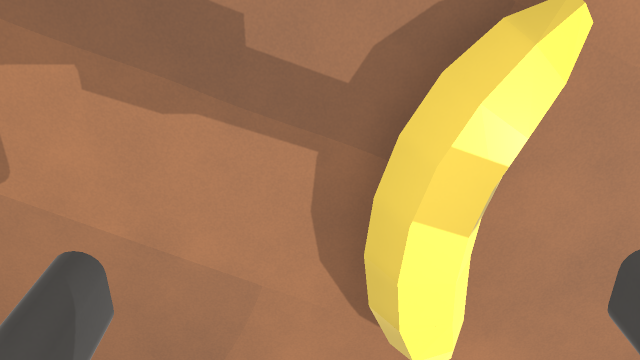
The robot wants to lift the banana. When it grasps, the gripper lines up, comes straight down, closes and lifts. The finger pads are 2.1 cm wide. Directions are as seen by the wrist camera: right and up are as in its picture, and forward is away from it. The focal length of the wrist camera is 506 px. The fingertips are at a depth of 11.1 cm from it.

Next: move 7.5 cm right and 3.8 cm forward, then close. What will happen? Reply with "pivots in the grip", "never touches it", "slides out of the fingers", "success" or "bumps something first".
bumps something first
